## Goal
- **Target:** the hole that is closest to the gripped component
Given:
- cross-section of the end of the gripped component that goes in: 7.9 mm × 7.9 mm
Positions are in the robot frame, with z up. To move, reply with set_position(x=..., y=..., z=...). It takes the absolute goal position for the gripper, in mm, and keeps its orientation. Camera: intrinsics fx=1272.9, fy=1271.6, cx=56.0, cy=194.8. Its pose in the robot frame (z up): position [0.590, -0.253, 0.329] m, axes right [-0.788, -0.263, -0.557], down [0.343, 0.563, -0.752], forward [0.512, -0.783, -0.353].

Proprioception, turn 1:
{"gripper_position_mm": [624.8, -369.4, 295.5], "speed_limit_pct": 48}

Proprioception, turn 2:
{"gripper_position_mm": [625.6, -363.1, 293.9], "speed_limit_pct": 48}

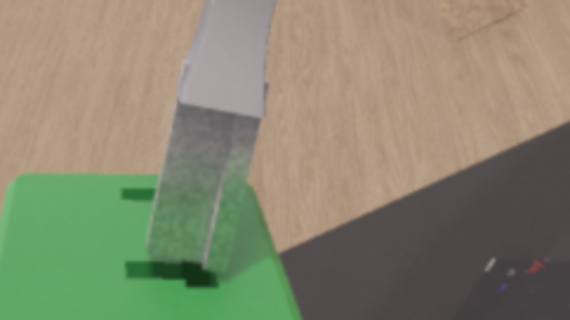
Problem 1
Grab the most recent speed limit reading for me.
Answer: 48%
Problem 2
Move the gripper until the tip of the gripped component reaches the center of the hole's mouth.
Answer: set_position(x=627.2, y=-361.8, z=293.5)
